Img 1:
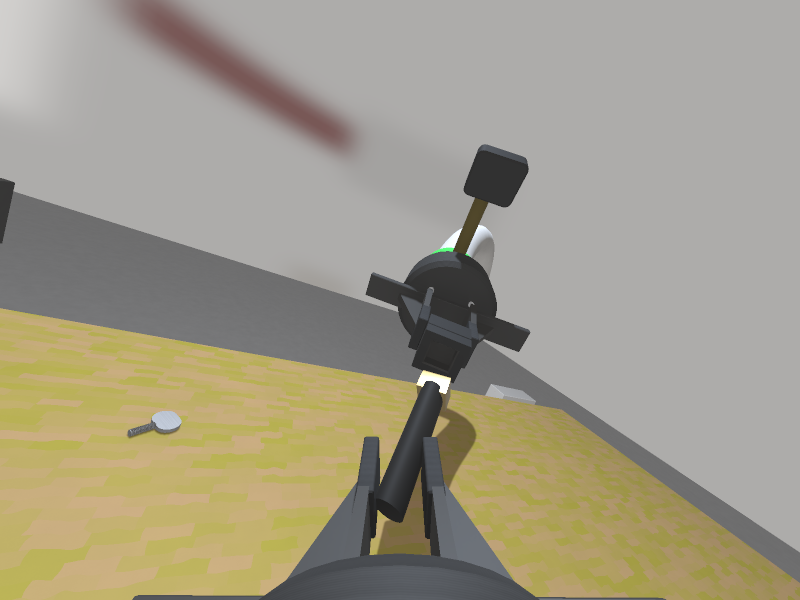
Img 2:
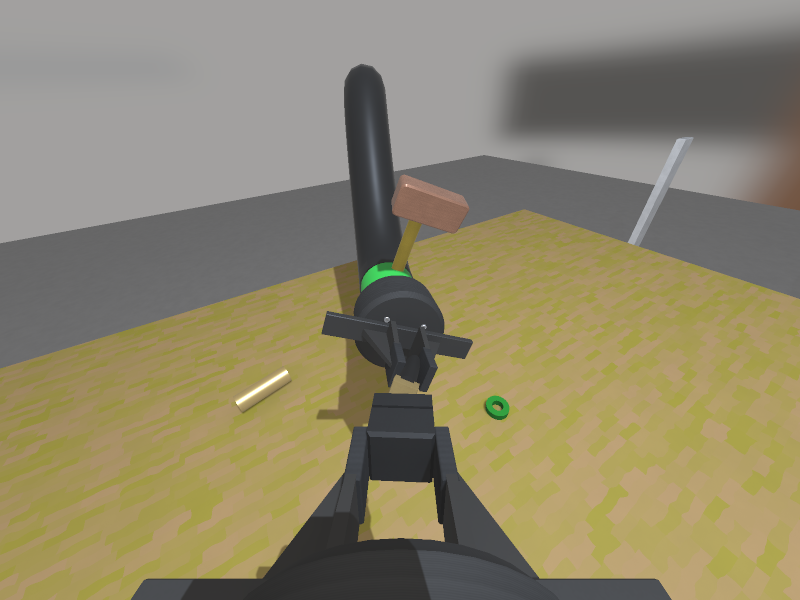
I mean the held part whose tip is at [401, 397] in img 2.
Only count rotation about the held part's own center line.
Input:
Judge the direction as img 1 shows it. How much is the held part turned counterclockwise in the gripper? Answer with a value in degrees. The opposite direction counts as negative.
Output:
6

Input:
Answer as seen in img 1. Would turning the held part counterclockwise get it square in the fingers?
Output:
No

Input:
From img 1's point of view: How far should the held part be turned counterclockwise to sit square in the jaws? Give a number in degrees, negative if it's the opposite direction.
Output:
-6
